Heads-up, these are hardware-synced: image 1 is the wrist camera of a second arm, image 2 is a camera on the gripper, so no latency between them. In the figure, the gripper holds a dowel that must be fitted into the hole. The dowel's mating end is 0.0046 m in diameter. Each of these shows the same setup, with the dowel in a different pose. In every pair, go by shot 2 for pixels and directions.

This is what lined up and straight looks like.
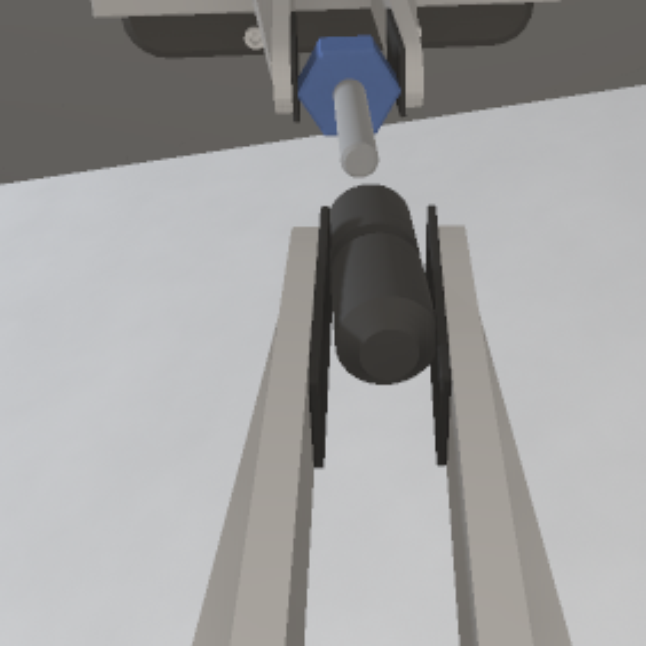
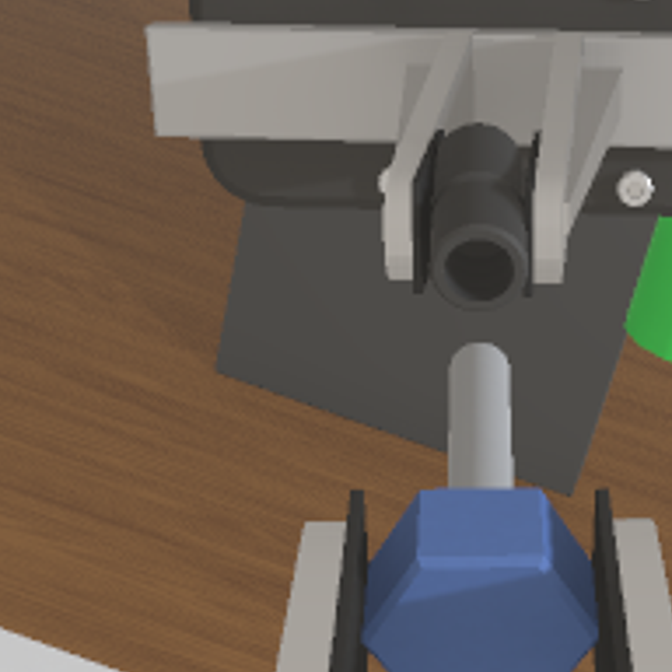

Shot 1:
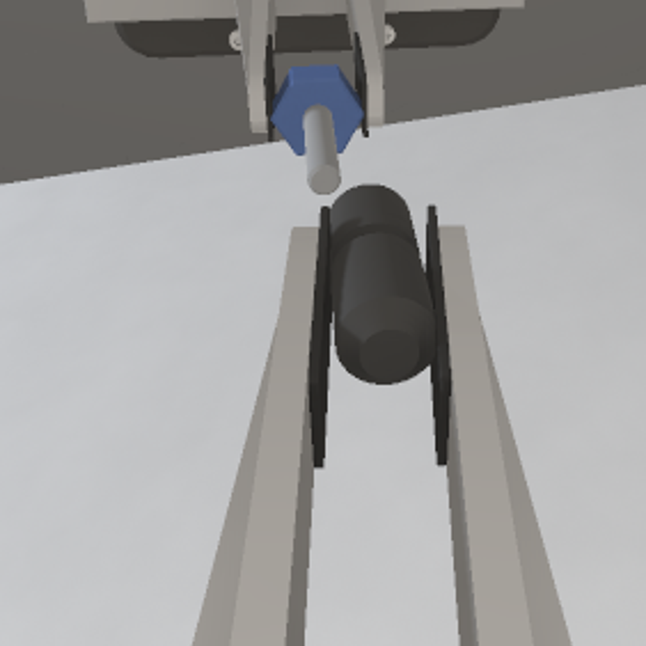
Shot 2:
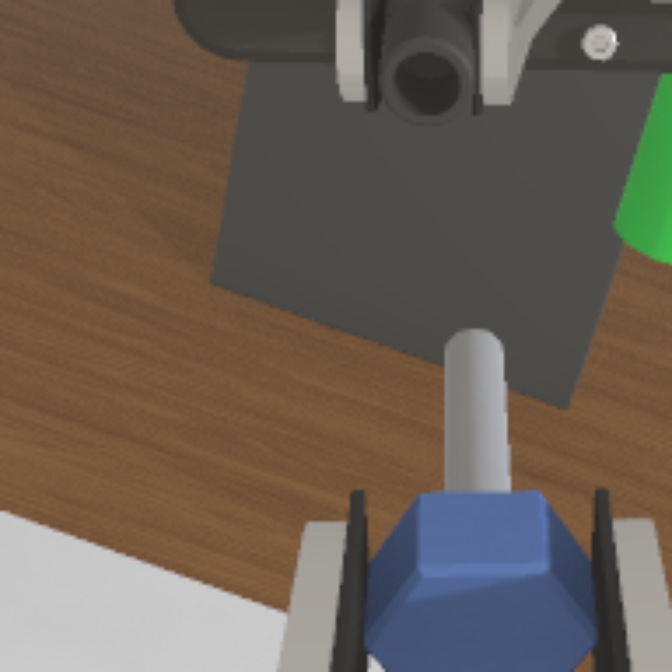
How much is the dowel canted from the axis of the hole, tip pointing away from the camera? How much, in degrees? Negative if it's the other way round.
0

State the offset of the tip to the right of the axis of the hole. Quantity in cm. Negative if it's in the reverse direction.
0.46

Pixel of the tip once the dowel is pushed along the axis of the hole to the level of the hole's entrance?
[473, 171]

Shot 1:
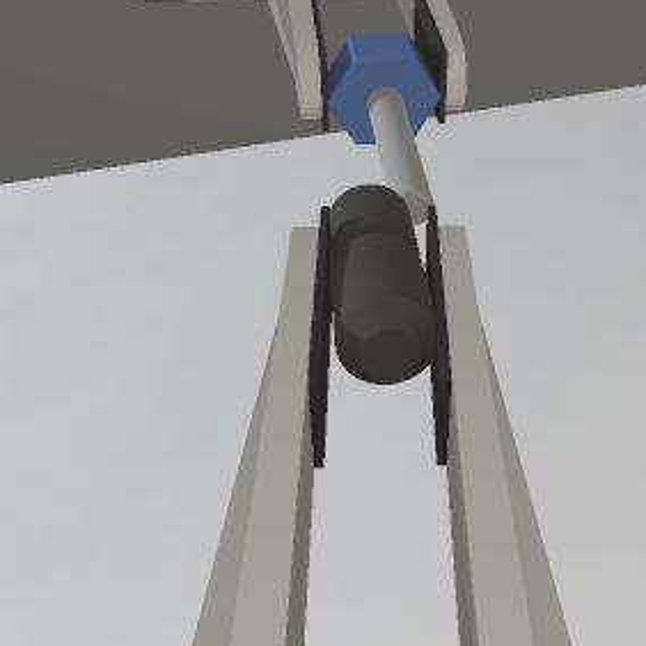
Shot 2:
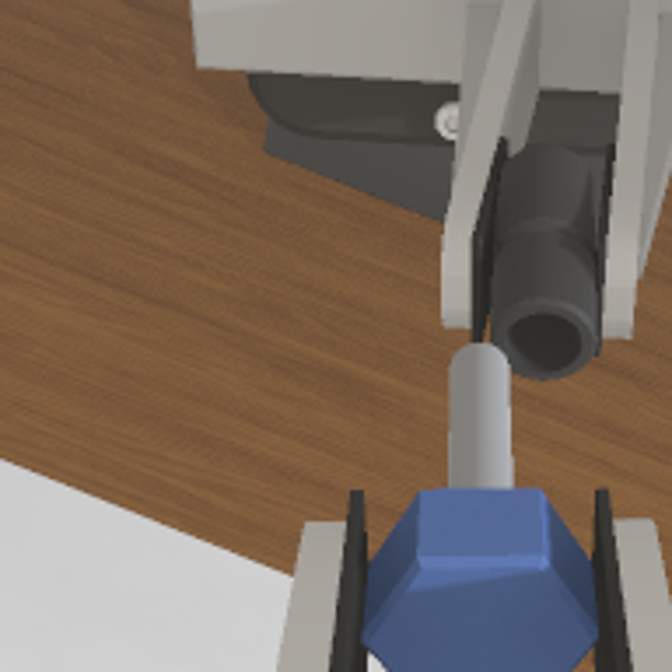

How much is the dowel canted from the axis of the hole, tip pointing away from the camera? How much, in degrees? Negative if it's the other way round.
9

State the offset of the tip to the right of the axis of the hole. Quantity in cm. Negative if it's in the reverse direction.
-0.50

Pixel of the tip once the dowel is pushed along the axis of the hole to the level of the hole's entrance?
[480, 345]

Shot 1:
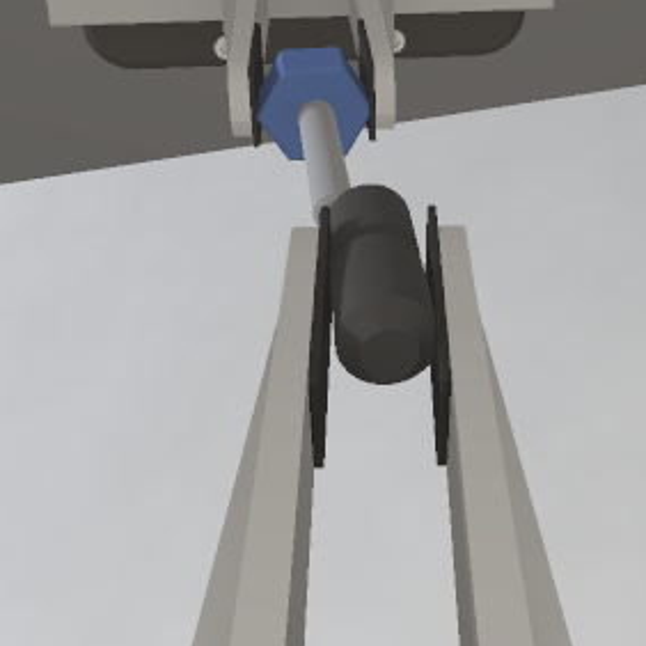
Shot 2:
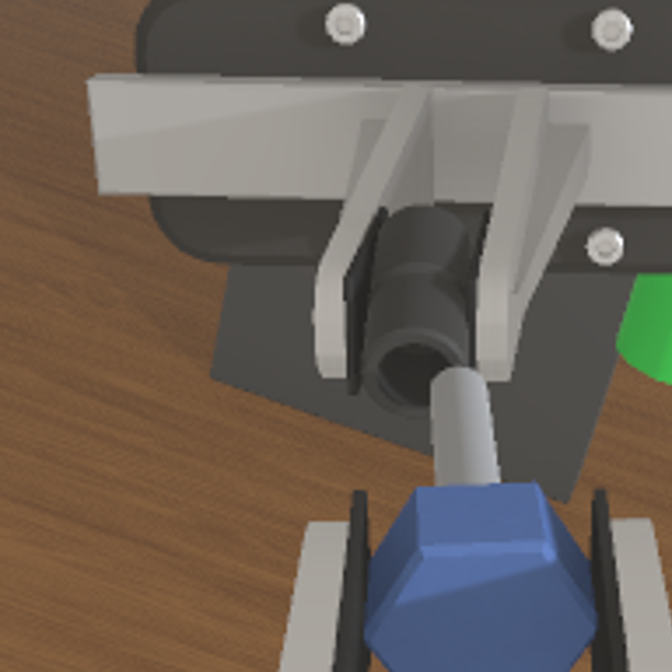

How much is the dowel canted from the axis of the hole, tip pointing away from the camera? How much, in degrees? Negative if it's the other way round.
5

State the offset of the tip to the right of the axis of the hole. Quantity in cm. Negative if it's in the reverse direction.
0.35

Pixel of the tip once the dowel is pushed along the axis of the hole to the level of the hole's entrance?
[458, 377]

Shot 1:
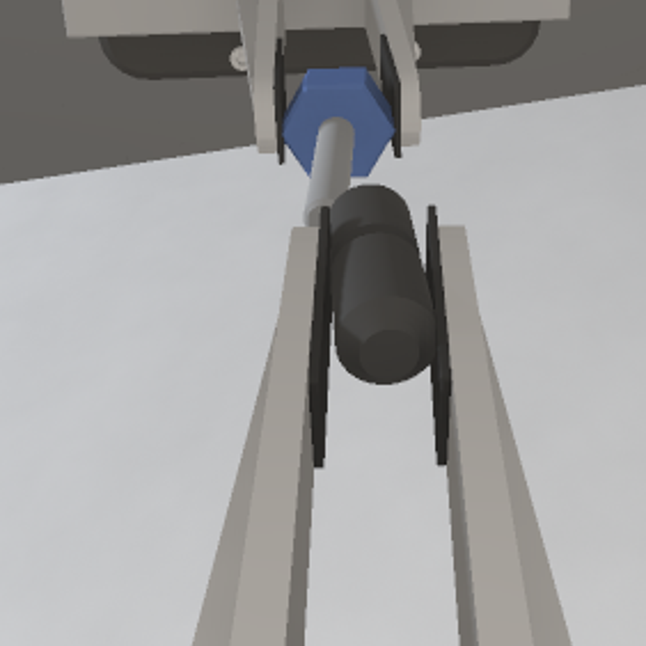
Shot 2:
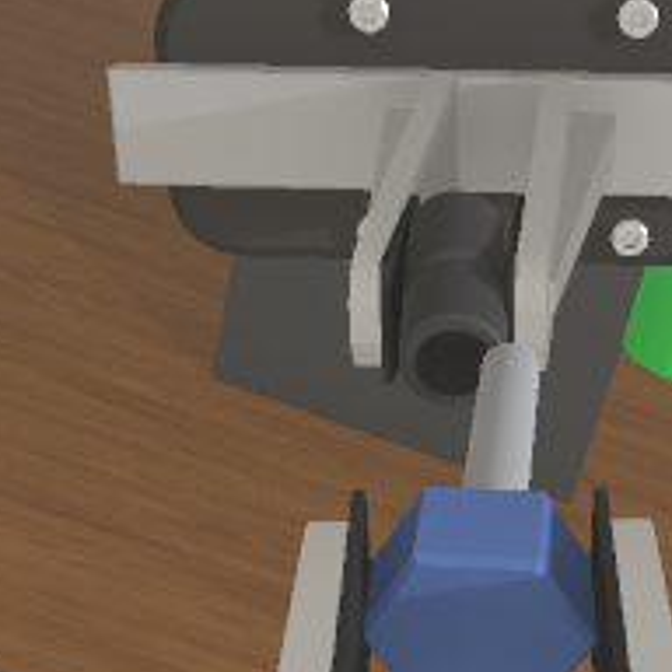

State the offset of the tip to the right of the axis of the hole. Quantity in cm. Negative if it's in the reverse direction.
0.46

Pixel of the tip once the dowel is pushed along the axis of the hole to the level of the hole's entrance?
[511, 362]
